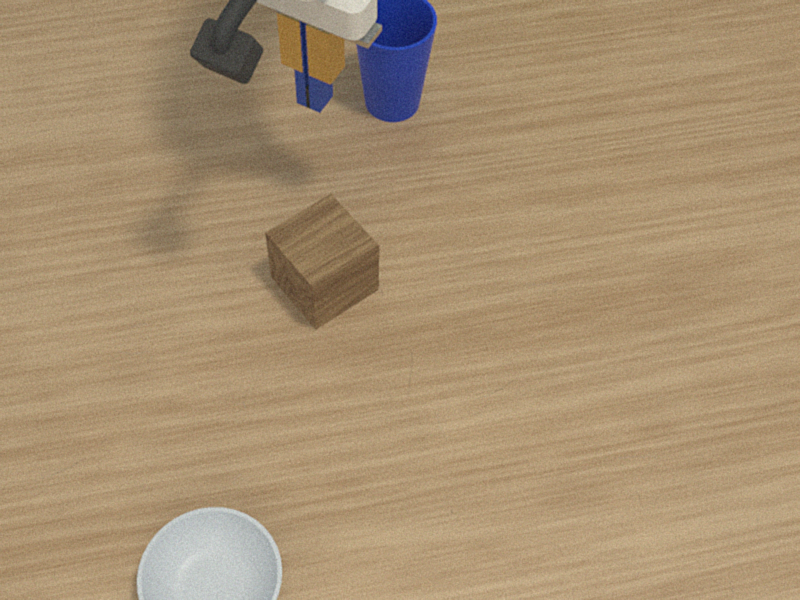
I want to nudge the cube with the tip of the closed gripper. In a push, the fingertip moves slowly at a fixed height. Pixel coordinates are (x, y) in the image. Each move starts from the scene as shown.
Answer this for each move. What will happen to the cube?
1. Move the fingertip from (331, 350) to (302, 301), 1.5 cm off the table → It slides, and turns clockwise by about 30° (seen from above).
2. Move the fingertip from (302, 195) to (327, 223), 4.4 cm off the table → It slides, and turns clockwise by about 15° (seen from above).
